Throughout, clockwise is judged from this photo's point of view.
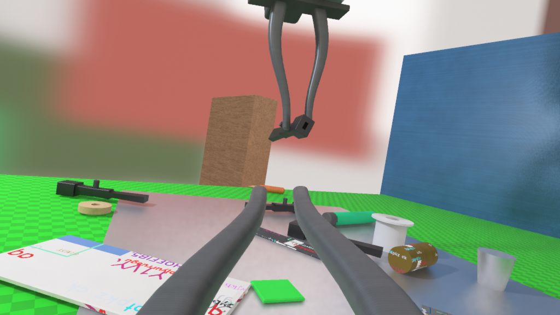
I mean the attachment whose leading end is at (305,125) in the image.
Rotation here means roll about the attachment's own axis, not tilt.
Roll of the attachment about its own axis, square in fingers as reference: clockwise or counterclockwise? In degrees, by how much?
Clockwise, 29°
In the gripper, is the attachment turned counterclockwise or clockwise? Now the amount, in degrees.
Clockwise, 29°
